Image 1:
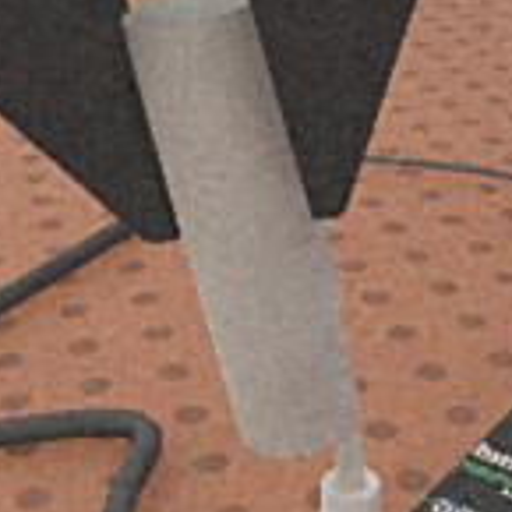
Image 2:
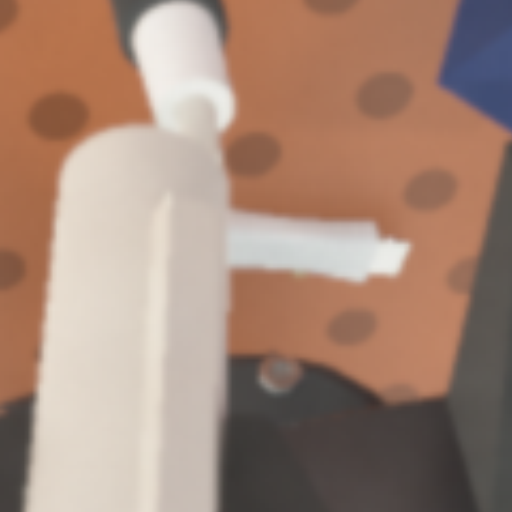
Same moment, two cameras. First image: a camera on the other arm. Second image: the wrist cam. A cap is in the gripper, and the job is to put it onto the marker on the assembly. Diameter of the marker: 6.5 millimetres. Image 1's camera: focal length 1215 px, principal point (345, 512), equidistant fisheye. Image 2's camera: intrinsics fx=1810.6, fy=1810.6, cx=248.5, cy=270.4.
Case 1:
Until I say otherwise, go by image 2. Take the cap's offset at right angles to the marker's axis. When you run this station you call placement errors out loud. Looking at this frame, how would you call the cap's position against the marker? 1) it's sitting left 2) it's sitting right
1

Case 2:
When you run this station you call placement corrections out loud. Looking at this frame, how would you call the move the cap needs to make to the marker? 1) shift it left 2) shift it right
2

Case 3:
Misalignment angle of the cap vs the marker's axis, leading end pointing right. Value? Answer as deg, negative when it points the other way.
11
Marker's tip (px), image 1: (350, 432)
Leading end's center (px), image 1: (300, 420)
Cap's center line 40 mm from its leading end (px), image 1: (200, 30)
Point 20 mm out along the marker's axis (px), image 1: (351, 247)
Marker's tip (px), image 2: (208, 164)
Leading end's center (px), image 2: (144, 185)
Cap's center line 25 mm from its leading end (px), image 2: (128, 465)
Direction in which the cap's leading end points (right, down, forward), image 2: [0.00, -0.72, 0.69]
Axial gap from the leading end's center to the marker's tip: 1 mm
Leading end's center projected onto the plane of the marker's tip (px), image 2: (142, 174)
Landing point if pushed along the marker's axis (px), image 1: (301, 431)

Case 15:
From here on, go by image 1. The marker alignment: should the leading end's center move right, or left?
Right
